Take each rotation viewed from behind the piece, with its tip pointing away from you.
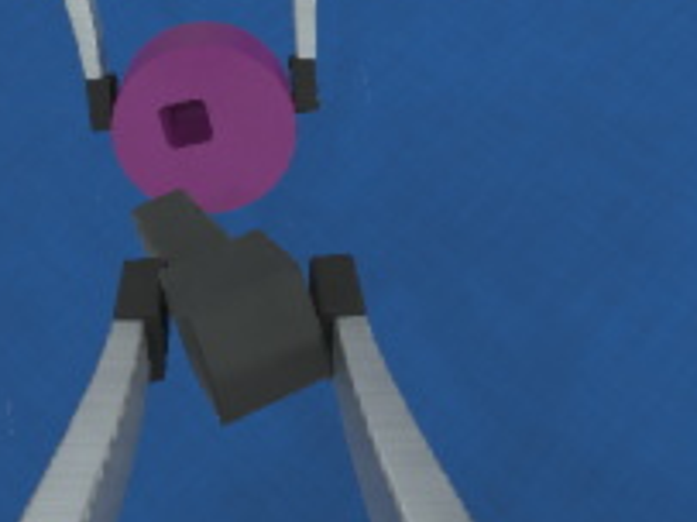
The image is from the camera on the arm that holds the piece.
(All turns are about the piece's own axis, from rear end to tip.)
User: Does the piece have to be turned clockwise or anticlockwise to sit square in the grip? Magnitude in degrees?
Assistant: Clockwise, 18°
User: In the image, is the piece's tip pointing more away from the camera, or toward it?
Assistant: Away
